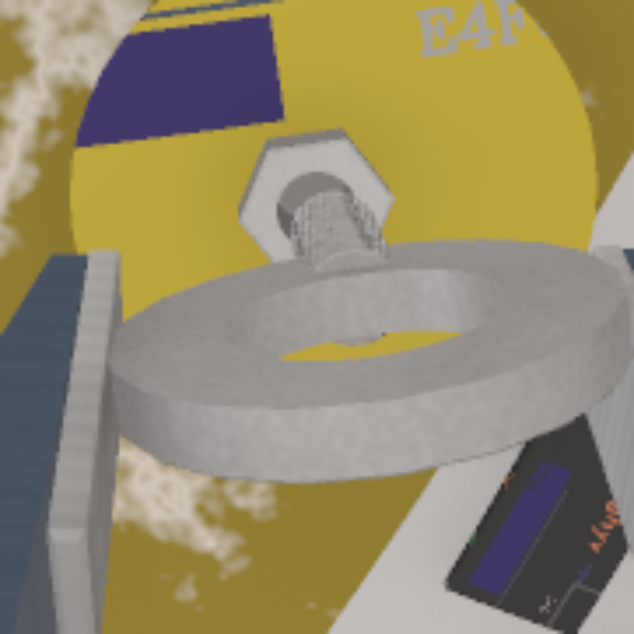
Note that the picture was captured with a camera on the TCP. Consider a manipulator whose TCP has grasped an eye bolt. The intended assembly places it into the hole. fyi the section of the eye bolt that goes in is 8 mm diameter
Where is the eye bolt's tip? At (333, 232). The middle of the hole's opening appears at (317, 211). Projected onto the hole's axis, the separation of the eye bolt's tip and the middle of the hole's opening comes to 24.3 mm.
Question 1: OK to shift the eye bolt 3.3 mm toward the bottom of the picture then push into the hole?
Yes. It's already straight, so go ahead.
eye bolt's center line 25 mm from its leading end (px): (357, 308)
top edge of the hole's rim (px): (317, 171)
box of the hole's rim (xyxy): [276, 171, 357, 250]
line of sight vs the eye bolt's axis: 14 degrees
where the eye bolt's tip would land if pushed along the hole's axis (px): (317, 181)
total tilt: 0 degrees
